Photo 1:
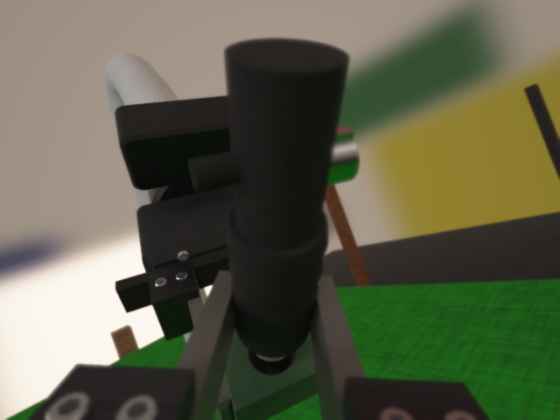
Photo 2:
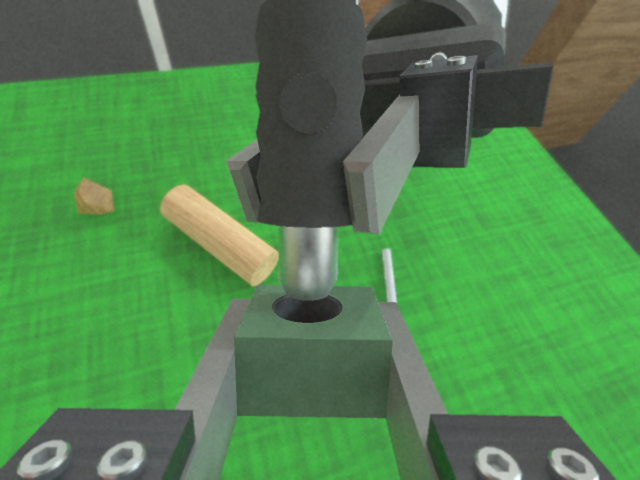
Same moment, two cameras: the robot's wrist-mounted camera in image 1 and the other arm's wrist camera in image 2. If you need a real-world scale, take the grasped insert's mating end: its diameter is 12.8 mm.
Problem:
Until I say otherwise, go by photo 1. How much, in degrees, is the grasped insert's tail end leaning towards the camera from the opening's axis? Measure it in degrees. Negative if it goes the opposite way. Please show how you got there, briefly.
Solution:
If it were straight, the grasped insert would be seen about 28° from end-on
It's seen about 25° from end-on
Its tail end leans 28 - 25 = 3° nearer to the camera, so its tip points further from the camera
Answer: 3
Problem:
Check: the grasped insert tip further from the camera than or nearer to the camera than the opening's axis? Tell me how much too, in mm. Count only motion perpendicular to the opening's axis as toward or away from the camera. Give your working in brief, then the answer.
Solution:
Photo 1: tip at (271, 345), opening at (271, 350)
Photo 2: tip at (307, 292), opening at (307, 305)
Let g be the gap along the axis, d the offset away from photo 1's camera, and s the offset to the right in photo 1
s ≈ 0.0 mm
In photo 1 it looks 1.4 mm out along the axis: 0.46 g + 0.89 d = 1.4
In photo 2 it looks 2.8 mm out along the axis: 0.9 g - 0.39 d + 0.17 s = 2.8
Solving: g = 3.1 mm, d = 0.0 mm
Answer: 0.0 mm
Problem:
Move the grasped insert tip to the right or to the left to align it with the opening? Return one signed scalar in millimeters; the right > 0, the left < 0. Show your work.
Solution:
Tip at (271, 345), opening at (271, 350)
Gap along the axis ≈ 3.1 mm
Pushed straight in, it lands at (271, 350)
Its miss has a component of 0.0 px to the left
Scale that way ≈ 3.07 px/mm
Offset = 0.0 / 3.07 = 0.0 mm
Answer: 0.0
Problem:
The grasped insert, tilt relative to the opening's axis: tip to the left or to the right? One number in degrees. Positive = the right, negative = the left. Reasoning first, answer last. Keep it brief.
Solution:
Tip at (271, 345)
50 mm back along its center line: (277, 236)
If it were straight, that would be at (270, 227)
The difference has a component of 6.9 px to the right
At about 4.62 px/mm, that's 6.9 / 4.62 = 1.5 mm
Its tail end leans asin(1.5 / 50) = 2° that way, so its tip points to the left
Answer: -2
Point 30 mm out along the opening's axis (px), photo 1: (271, 292)
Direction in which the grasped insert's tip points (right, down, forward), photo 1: [-0.04, 0.76, 0.65]
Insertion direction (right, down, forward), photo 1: [-0.01, 0.79, 0.61]
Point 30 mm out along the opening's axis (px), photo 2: (309, 168)
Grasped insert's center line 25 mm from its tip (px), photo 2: (309, 177)
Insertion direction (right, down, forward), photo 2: [-0.02, 0.97, 0.25]
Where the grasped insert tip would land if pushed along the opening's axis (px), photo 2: (307, 305)
